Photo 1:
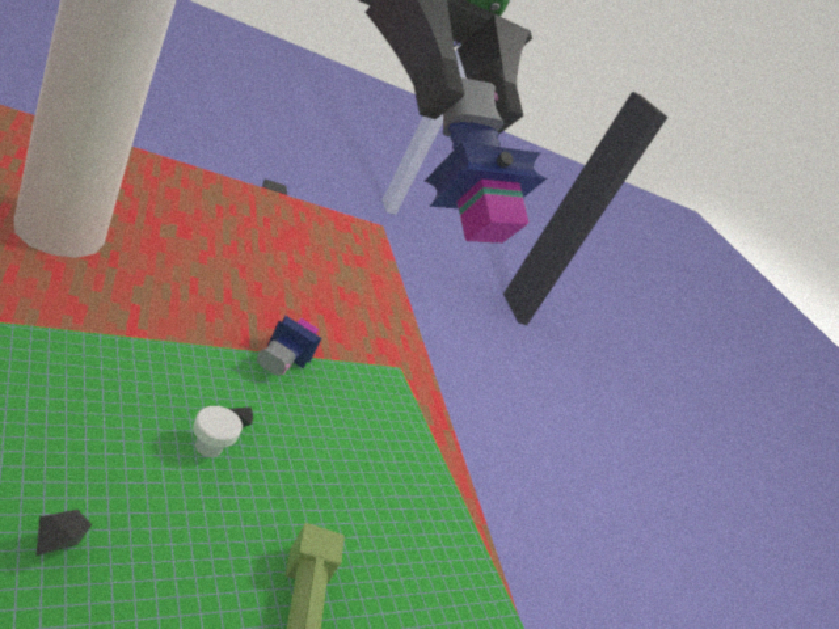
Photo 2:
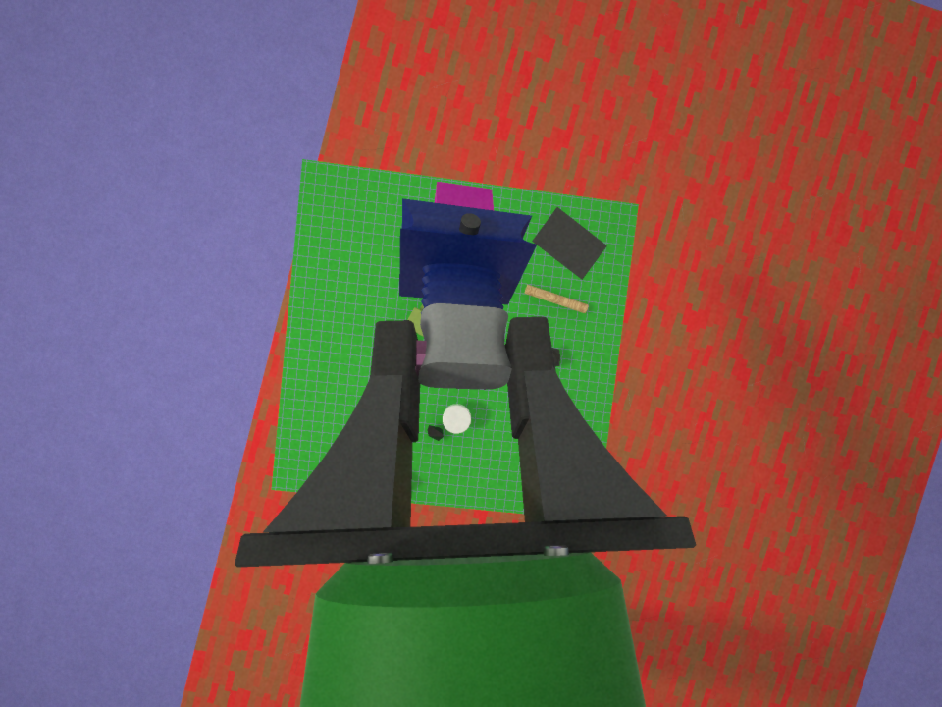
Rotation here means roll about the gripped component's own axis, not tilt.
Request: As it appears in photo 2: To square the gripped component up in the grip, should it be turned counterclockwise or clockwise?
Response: Counterclockwise
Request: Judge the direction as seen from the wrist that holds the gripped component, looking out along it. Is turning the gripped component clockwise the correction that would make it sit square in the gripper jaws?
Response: No
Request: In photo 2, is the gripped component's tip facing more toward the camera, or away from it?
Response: Away
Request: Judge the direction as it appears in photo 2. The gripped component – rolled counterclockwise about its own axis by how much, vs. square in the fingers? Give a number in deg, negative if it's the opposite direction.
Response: -10
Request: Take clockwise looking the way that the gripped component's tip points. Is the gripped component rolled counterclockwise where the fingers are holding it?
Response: No
